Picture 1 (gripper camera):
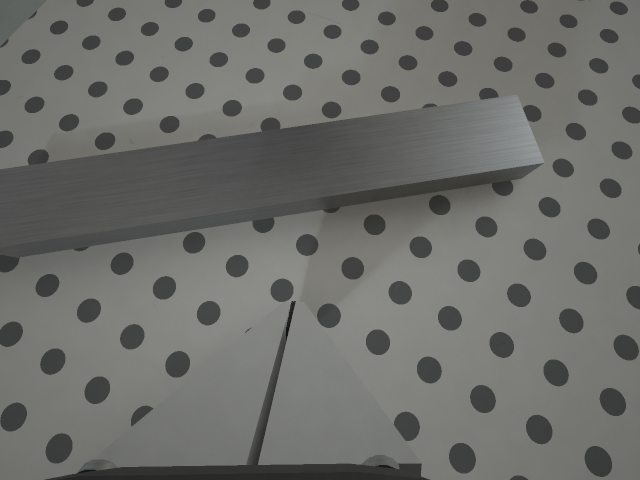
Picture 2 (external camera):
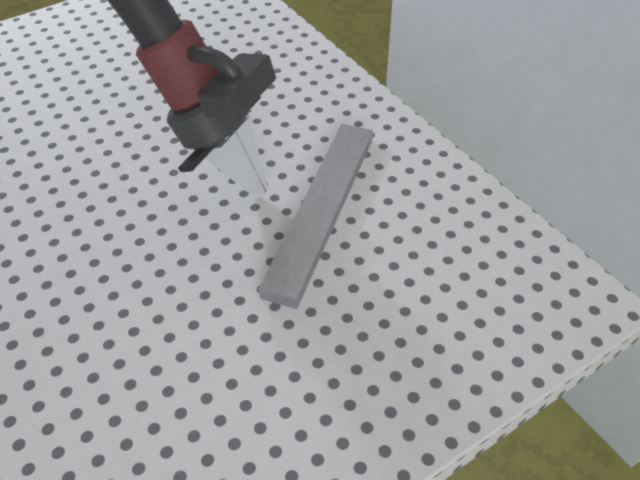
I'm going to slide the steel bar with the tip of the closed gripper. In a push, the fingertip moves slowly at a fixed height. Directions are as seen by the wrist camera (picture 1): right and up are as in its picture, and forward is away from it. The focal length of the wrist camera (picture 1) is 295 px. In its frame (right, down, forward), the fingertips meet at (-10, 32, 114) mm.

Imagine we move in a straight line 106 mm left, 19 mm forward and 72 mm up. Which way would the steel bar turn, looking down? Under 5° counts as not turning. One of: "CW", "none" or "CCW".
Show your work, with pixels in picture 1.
The push goes from (294, 322) to (62, 151).
In picture 1, it goes mostly left.
The center of mass is at (271, 174).
The push's line passes below the center of mass.
Pushing left, below the center of mass, turns it clockwise.
Answer: CW

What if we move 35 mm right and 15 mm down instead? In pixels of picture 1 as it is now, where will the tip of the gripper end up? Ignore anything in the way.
(384, 361)
